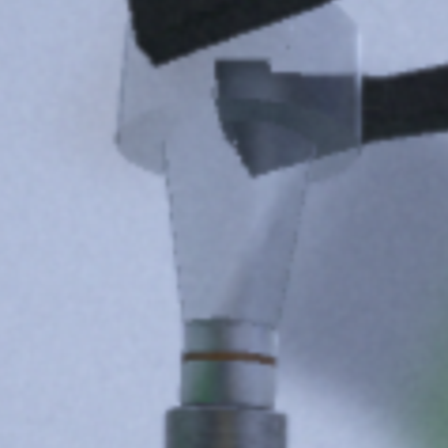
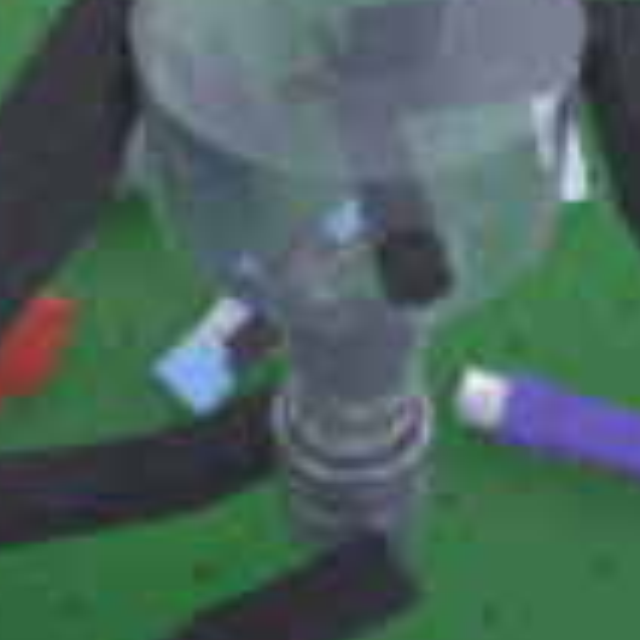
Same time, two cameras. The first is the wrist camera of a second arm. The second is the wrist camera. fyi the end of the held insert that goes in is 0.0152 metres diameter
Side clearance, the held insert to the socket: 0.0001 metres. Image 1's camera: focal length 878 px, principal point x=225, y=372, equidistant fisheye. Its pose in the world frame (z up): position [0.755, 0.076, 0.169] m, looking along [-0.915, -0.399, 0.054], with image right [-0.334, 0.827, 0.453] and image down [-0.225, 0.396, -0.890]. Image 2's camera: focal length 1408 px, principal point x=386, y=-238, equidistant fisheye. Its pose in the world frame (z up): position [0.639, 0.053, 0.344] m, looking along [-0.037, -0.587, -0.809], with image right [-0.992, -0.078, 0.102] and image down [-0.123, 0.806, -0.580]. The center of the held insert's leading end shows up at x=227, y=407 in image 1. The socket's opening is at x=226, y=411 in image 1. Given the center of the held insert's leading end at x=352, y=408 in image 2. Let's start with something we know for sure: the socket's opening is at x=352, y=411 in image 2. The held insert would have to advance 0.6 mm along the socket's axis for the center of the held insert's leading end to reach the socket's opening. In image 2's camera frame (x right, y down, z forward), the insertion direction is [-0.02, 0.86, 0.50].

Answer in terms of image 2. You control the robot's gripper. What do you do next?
It's lined up and straight, so push it straight in.
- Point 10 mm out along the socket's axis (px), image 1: x=229, y=347
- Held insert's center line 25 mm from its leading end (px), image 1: x=233, y=251
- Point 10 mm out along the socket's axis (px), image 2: x=352, y=364
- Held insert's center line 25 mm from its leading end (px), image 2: x=353, y=280
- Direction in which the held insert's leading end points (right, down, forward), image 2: [-0.02, 0.86, 0.50]
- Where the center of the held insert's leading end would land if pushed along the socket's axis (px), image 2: x=352, y=411
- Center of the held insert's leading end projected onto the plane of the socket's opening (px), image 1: x=226, y=411
